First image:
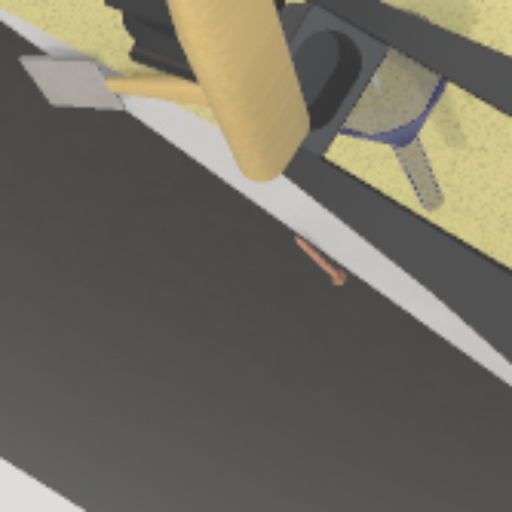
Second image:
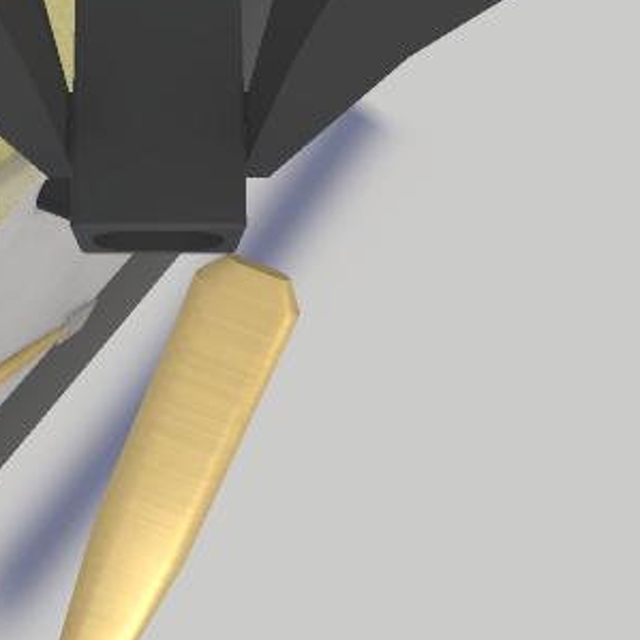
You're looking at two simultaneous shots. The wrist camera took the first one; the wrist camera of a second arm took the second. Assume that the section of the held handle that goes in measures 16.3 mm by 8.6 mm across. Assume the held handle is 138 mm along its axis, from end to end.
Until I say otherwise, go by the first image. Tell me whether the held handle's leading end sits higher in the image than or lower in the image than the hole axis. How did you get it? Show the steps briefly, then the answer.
Leading end at x=277, y=151, hole at x=317, y=80
Gap along the axis ≈ 3.8 mm
Pushed straight in, it lands at x=276, y=148
Its miss has a component of 68.2 px toward the bottom of the picture
Scale that way ≈ 5.51 px/mm
Offset = 68.2 / 5.51 = 12.4 mm
So: lower
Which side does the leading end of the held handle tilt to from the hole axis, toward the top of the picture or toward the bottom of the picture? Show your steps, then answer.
Leading end at x=277, y=151
30 mm back along its center line: x=246, y=70
If it were straight, that would be at x=289, y=179
The difference has a component of 104.2 px toward the top of the picture
At about 6.54 px/mm, that's 104.2 / 6.54 = 15.9 mm
Its back end leans asin(15.9 / 30) = 32° that way, so its leading end points toward the bottom of the picture
So: down
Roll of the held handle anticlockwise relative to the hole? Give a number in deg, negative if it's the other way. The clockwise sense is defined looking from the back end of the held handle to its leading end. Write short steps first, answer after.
Across its leading end, its midline runs from x=263, y=173 to x=291, y=129
Matched to the hole, that would run from x=262, y=173 to x=292, y=129
So it's rolled about 1° anticlockwise
So: 1
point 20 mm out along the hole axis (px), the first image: x=329, y=89
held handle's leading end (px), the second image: x=258, y=266
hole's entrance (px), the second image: x=158, y=241
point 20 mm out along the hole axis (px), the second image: x=158, y=381
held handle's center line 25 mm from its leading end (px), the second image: x=194, y=413
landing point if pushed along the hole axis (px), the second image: x=258, y=241
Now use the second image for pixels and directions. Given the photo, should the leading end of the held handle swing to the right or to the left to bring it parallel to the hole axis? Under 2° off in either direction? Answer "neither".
left
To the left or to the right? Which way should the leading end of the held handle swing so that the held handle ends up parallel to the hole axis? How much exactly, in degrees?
22° left
